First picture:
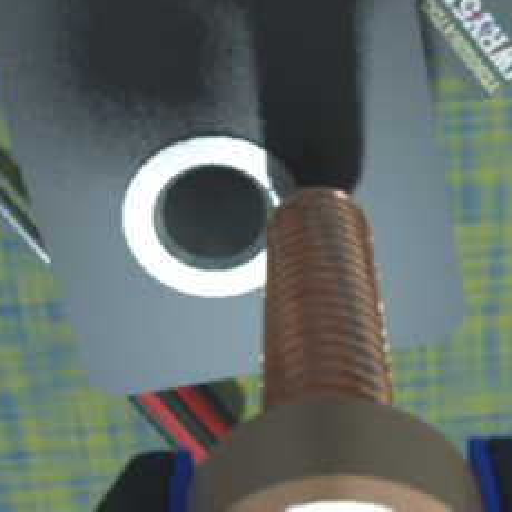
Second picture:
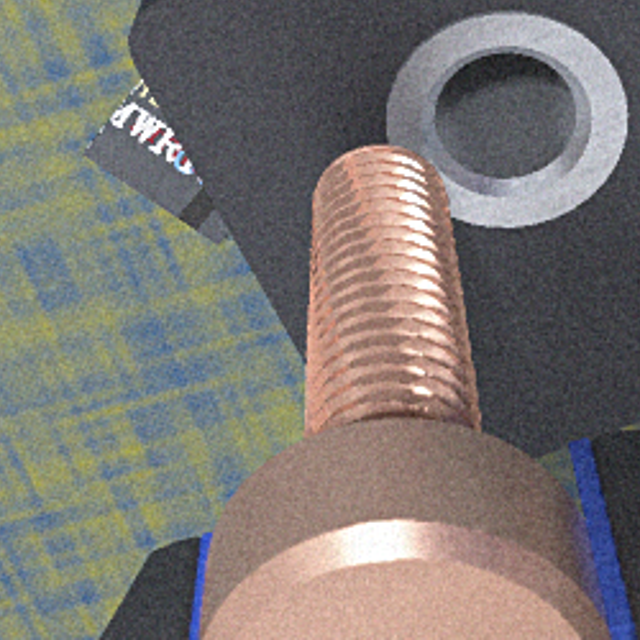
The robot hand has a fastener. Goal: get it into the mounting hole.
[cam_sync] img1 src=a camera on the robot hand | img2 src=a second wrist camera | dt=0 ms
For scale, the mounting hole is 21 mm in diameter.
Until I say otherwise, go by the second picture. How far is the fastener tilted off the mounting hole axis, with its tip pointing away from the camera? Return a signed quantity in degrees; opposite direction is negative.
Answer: +0.2
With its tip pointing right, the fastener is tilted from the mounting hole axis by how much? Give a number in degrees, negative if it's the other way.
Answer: -1.5
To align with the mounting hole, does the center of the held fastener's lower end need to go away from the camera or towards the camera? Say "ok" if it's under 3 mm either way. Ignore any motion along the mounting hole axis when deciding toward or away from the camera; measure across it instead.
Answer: Towards
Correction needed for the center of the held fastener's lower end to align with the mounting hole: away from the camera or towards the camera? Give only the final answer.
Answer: Towards
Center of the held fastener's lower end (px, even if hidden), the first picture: (317, 230)
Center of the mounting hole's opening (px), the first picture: (214, 218)
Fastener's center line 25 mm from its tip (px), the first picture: (321, 311)
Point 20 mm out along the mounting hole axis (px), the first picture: (210, 277)
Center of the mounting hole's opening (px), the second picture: (506, 123)
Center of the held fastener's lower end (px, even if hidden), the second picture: (380, 201)
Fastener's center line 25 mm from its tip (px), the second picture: (386, 307)
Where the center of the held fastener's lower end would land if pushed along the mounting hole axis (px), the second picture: (380, 167)
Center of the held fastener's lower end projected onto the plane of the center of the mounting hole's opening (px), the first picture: (314, 204)
